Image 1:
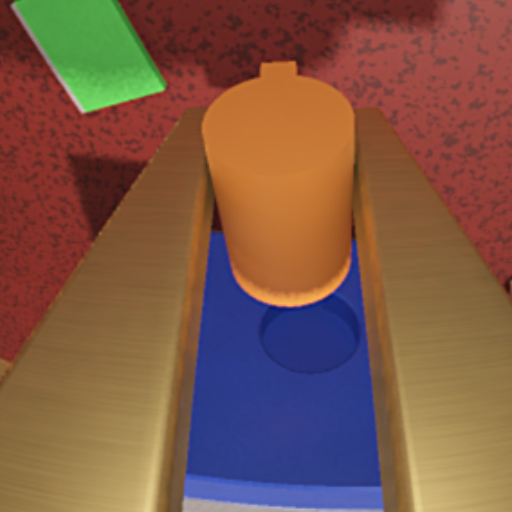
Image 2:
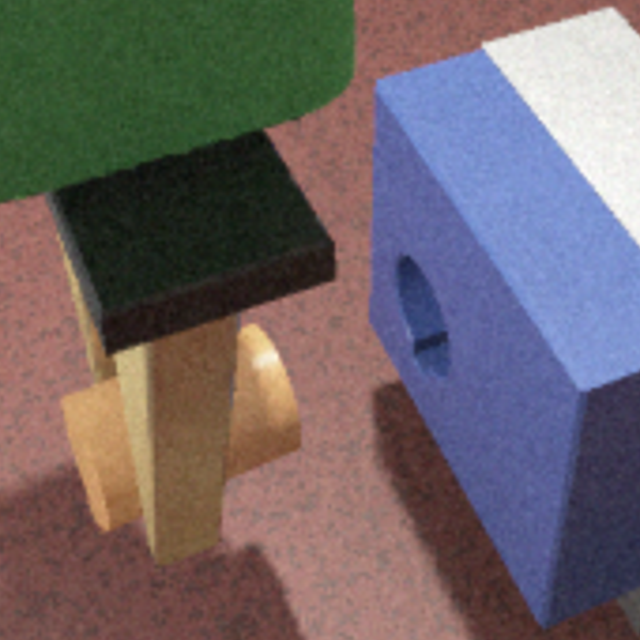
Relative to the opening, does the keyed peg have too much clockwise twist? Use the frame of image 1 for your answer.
No.
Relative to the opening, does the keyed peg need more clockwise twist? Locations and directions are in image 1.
Yes.
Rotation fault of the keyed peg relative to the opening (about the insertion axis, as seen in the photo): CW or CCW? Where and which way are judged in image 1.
CCW
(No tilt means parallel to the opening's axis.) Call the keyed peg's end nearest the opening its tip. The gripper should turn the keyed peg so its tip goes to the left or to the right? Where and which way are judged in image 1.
So the tip goes to the left.
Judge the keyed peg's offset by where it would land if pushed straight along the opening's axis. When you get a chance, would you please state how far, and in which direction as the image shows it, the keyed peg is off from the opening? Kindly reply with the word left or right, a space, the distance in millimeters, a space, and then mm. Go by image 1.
left 4.3 mm
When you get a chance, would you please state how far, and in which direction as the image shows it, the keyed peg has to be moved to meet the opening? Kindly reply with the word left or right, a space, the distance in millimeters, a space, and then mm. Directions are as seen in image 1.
right 4.3 mm
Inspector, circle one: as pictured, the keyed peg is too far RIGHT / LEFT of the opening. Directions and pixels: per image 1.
Left
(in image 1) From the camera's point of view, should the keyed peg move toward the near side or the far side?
Toward the far side.
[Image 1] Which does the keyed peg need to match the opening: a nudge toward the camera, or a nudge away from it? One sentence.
It needs a nudge away from the camera.
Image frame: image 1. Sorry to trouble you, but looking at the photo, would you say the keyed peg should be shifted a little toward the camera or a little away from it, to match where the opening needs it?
away
